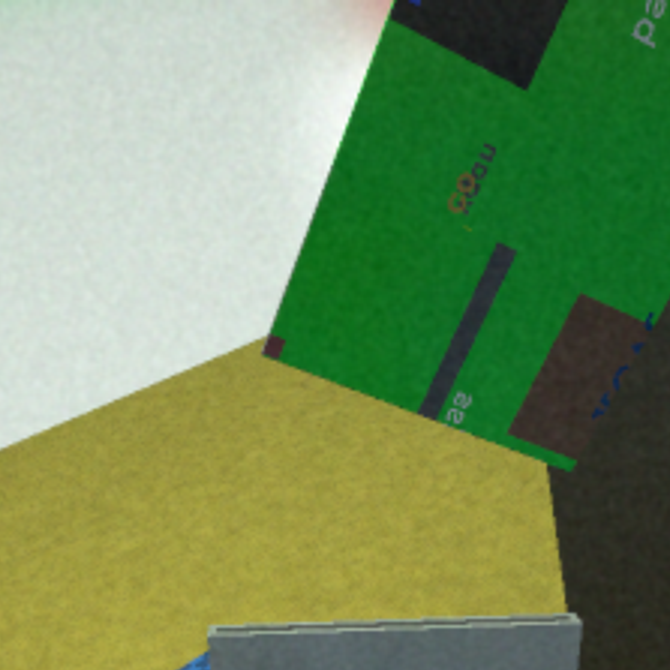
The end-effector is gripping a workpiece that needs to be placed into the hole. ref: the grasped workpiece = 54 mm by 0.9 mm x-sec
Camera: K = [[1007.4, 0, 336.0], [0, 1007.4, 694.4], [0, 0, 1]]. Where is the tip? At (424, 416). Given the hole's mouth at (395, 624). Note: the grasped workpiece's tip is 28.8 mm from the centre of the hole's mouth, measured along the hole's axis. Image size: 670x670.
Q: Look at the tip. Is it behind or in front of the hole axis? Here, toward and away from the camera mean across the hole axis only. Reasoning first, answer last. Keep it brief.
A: Tip at (424, 416), hole at (395, 624)
Gap along the axis ≈ 28.8 mm
Pushed straight in, it lands at (419, 593)
Its miss has a component of 31.8 px away from the viewer
Scale that way ≈ 2.28 px/mm
Offset = 31.8 / 2.28 = 13.9 mm
Answer: Behind

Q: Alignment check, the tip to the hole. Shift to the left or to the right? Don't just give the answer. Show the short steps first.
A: Tip at (424, 416), hole at (395, 624)
Gap along the axis ≈ 28.8 mm
Pushed straight in, it lands at (419, 593)
Its miss has a component of 22.9 px to the right
Scale that way ≈ 6.26 px/mm
Offset = 22.9 / 6.26 = 3.7 mm
Answer: Left

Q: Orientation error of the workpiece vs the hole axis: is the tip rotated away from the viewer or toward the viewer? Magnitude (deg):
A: Away, 4°

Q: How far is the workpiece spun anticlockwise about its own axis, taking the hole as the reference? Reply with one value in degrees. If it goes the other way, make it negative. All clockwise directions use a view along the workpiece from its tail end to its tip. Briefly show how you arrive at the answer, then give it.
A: Across its tip, its midline runs from (269, 358) to (562, 468)
Matched to the hole, that would run from (268, 351) to (568, 476)
So it's rolled about 7° anticlockwise
Answer: 7

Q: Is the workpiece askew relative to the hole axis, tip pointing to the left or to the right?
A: Left

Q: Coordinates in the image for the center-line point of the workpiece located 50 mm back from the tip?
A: (592, 63)

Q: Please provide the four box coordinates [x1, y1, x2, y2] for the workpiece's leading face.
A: [269, 357, 563, 469]

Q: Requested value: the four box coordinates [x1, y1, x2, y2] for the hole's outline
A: [219, 616, 569, 632]

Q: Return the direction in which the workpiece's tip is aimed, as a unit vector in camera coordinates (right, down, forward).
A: [-0.39, 0.78, 0.49]

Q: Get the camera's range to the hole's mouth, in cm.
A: 15.6 cm

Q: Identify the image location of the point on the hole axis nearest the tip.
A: (399, 435)
